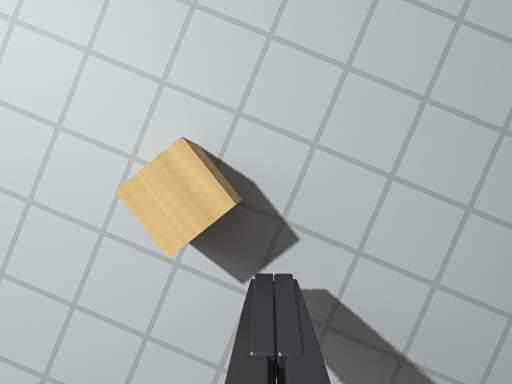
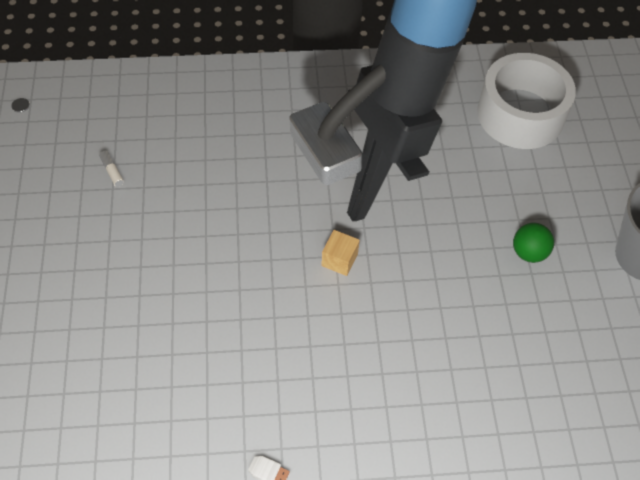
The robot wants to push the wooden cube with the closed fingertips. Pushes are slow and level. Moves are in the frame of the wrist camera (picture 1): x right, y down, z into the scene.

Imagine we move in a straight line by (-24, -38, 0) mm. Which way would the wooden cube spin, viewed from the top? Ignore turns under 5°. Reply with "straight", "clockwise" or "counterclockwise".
counterclockwise

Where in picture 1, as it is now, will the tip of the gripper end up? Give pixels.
(204, 184)

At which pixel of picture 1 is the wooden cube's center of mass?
(185, 195)

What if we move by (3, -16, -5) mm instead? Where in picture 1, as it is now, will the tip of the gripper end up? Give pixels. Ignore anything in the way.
(283, 249)
